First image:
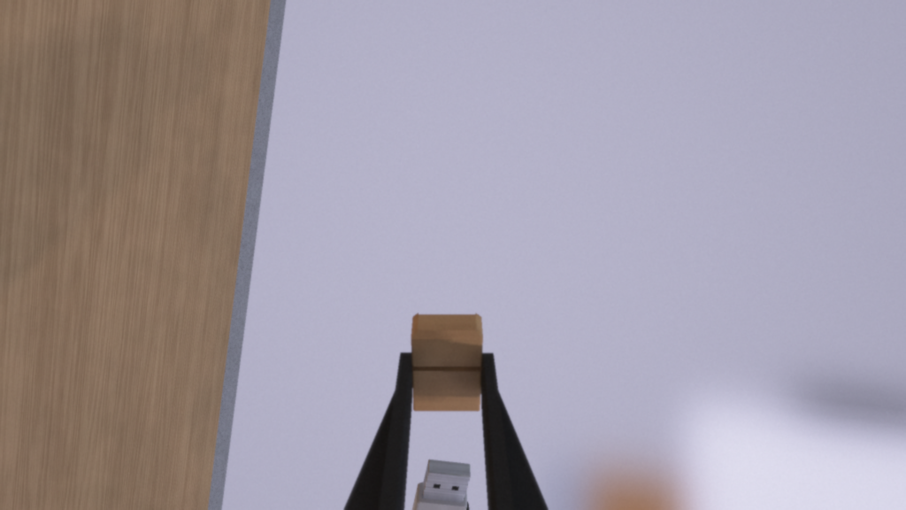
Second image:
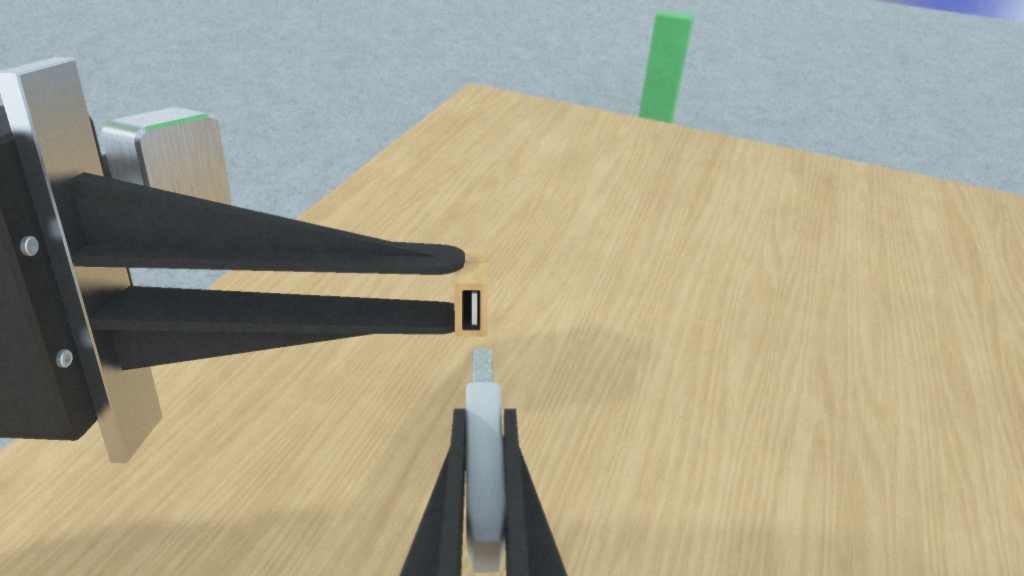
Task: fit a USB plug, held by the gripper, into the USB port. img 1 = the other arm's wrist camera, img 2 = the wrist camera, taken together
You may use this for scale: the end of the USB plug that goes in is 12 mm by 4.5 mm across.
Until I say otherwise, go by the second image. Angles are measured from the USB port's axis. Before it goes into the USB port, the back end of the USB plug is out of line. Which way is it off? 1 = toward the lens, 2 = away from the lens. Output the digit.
2
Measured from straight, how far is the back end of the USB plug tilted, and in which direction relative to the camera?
9°, away from the camera
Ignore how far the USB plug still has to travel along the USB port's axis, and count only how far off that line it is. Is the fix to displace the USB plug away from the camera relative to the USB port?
Yes
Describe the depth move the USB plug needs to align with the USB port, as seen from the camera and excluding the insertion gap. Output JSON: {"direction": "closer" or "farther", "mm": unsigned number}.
{"direction": "farther", "mm": 1.0}
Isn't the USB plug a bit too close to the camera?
Yes
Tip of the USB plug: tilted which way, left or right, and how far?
2° to the left
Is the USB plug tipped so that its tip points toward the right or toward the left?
Its tip points toward the left.
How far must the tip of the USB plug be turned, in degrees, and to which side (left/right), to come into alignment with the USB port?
2 degrees, right
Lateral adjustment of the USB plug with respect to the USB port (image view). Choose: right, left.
Left
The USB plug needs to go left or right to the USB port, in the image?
Left
